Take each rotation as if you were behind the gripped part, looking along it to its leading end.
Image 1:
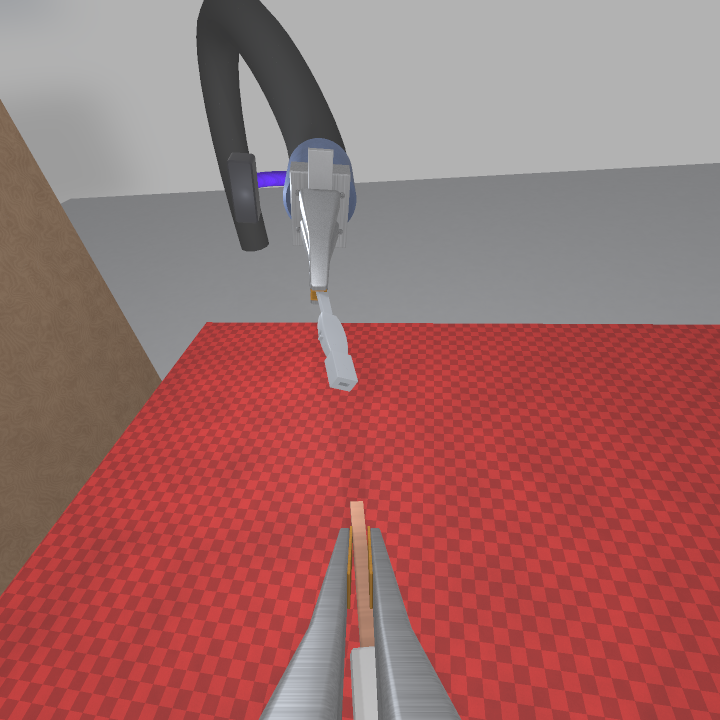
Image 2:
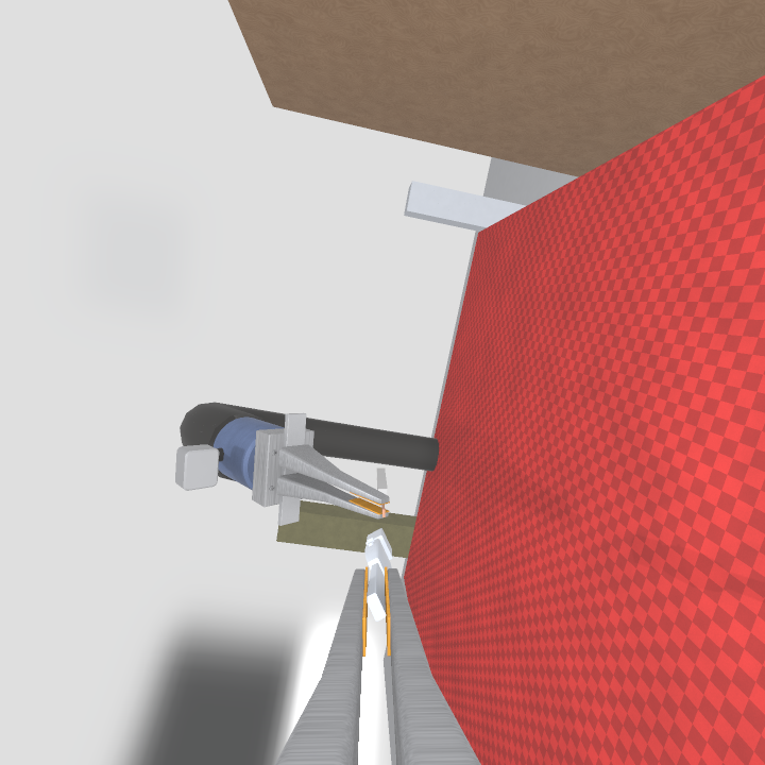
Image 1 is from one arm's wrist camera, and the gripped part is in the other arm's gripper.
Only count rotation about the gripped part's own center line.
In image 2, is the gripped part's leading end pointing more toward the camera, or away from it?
Away

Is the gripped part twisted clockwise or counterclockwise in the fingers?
Counterclockwise

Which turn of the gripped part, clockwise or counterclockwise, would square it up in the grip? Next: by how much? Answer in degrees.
26° clockwise
